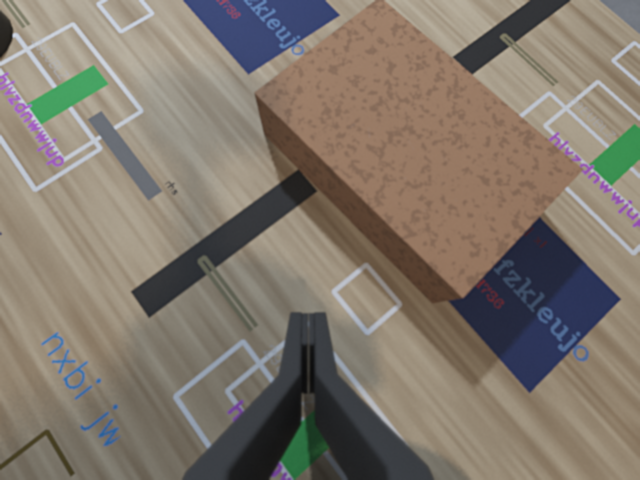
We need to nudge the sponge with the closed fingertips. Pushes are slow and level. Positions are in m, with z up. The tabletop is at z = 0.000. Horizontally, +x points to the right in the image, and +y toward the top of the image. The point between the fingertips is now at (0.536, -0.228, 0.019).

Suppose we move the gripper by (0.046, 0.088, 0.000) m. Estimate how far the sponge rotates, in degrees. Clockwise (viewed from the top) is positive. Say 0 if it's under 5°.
0

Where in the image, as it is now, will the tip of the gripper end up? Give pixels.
(421, 115)

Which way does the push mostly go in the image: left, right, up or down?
up

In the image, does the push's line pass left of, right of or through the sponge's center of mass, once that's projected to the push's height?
Through it

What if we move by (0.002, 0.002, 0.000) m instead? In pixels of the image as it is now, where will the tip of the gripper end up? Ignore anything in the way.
(314, 331)
